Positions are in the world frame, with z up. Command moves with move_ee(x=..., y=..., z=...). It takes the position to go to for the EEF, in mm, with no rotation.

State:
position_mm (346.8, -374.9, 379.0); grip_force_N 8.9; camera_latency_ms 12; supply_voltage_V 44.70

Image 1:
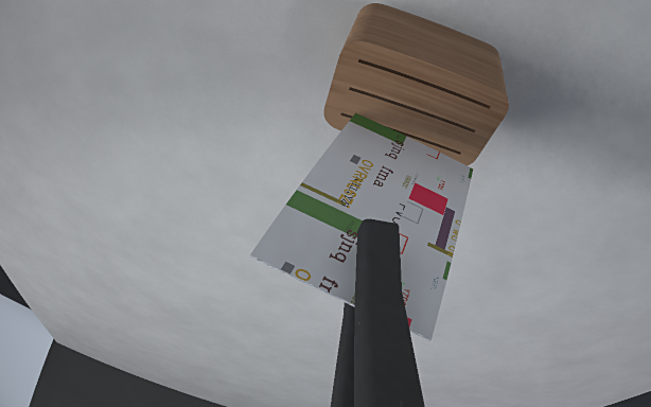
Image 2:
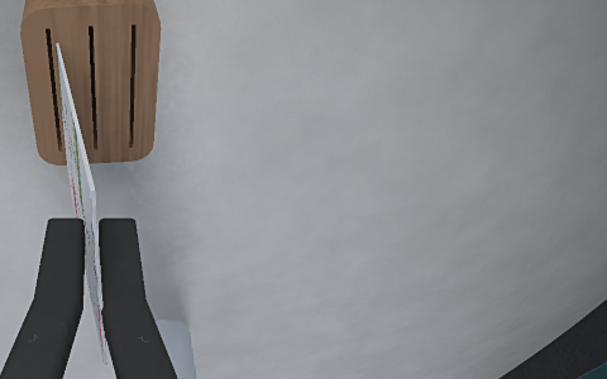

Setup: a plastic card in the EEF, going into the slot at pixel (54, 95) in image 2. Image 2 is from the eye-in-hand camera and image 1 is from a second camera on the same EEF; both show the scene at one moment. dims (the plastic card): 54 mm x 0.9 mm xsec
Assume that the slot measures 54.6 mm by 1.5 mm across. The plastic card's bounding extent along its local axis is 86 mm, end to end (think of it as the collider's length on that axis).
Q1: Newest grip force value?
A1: 8.9 N
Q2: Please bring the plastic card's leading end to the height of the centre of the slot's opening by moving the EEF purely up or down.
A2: move_ee(x=346.8, y=-374.9, z=373.2)
